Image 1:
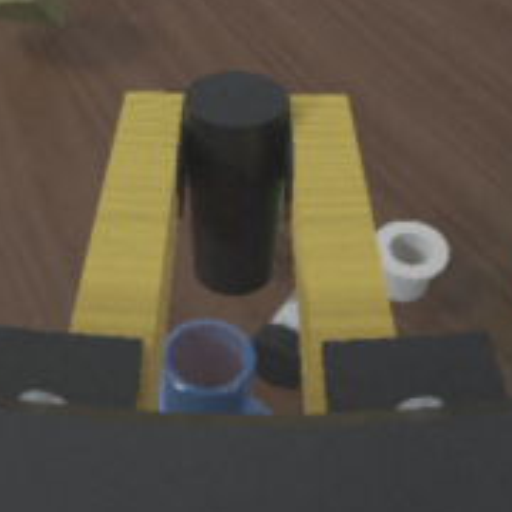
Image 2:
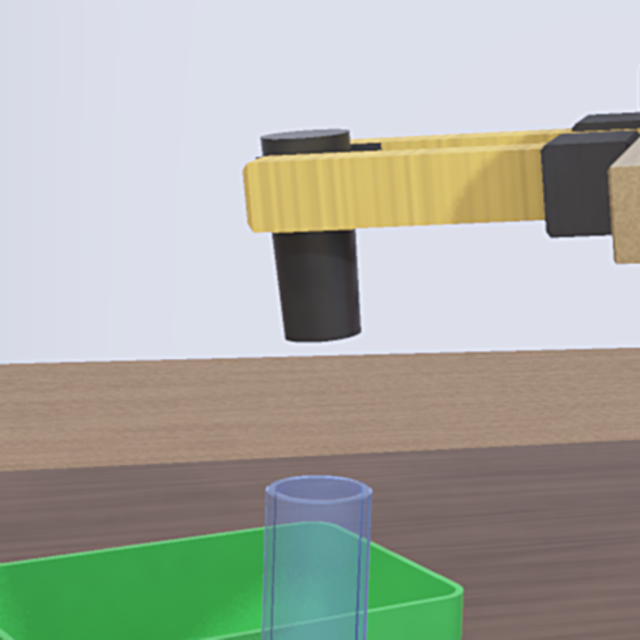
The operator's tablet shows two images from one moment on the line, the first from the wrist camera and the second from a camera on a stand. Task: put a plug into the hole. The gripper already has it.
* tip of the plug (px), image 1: (233, 268)
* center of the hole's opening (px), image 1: (207, 355)
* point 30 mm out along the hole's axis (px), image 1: (213, 276)
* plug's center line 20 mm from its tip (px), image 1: (234, 192)
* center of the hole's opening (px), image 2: (319, 488)
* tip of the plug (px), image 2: (323, 334)
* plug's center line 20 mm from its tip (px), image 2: (314, 238)
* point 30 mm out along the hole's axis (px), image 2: (324, 344)
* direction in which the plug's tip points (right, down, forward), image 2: [0.06, 0.98, 0.18]
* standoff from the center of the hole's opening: 31 mm
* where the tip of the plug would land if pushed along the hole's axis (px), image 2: (318, 483)
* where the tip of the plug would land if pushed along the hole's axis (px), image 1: (225, 351)
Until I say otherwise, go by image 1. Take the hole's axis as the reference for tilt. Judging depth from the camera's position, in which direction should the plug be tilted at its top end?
Toward the camera's position
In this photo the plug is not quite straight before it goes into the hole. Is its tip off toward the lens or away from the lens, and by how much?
Toward the lens, 6.3°
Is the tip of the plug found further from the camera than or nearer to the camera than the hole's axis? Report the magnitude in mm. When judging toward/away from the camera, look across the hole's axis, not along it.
1 mm further
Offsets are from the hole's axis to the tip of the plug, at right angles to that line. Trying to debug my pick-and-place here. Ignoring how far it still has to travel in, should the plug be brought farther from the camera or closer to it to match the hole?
Closer
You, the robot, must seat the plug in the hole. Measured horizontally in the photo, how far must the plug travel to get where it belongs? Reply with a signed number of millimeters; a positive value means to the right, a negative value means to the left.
-4 mm
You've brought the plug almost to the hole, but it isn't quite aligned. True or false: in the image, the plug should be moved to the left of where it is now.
True
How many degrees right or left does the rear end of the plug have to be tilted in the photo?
3.0° right.
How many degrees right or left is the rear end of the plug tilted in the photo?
3.0° left.
